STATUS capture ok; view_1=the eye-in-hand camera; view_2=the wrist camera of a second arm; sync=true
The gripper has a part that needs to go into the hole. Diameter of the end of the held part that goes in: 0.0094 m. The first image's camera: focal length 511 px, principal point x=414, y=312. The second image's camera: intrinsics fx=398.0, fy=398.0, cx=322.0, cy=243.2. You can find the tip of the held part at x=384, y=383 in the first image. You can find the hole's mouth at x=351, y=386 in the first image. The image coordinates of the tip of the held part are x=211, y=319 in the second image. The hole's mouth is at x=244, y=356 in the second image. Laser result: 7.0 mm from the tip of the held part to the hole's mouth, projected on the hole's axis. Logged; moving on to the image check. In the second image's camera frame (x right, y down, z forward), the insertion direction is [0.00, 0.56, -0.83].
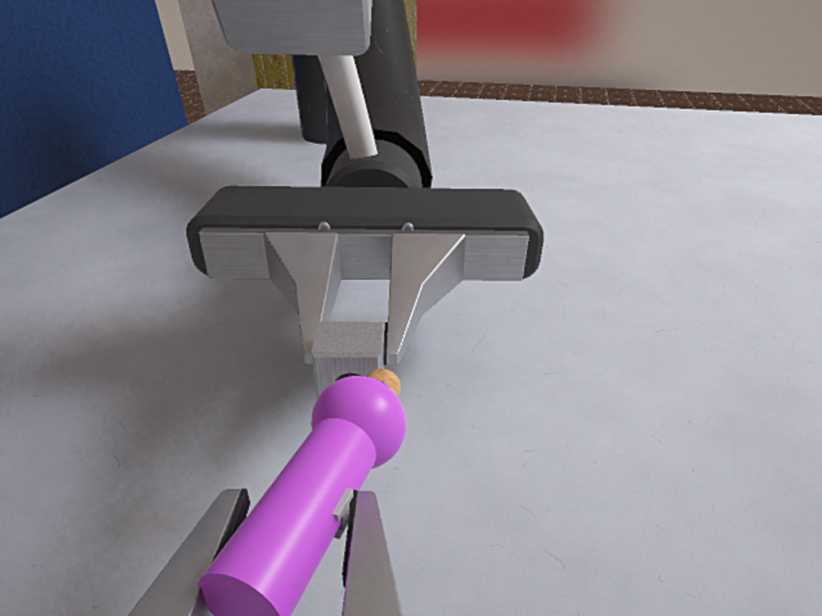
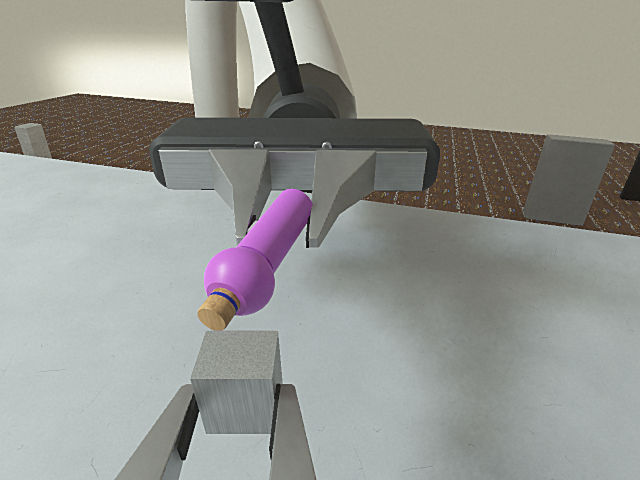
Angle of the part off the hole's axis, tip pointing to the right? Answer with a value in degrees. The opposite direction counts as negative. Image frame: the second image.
-17
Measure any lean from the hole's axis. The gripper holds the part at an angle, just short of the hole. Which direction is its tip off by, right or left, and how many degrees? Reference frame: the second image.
Left, 17 degrees
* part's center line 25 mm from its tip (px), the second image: x=251, y=264
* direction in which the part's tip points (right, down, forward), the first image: [0.31, -0.44, 0.84]
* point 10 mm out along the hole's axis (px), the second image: x=249, y=330
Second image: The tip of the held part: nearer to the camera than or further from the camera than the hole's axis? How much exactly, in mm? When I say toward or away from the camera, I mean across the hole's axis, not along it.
nearer, 4.0 mm
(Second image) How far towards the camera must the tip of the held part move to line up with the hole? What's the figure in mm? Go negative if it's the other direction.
-4.0
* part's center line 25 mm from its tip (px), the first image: x=343, y=446
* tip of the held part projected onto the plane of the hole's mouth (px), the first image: x=385, y=366
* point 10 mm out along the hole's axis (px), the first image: x=347, y=411
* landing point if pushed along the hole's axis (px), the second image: x=205, y=338
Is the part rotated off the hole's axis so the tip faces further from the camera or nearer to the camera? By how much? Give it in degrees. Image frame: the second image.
further, 10°
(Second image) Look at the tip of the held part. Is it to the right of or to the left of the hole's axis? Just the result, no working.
left
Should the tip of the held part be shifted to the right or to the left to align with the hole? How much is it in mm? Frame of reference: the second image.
right, 11.3 mm
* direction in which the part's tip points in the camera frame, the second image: [-0.33, 0.58, -0.74]
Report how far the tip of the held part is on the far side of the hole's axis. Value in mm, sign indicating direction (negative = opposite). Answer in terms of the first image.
-8.1
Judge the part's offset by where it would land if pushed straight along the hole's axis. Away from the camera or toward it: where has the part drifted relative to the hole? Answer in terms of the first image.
Toward it
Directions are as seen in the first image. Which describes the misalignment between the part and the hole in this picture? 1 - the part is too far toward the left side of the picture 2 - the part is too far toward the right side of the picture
2
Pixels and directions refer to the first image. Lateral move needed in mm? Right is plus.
-8.8 mm
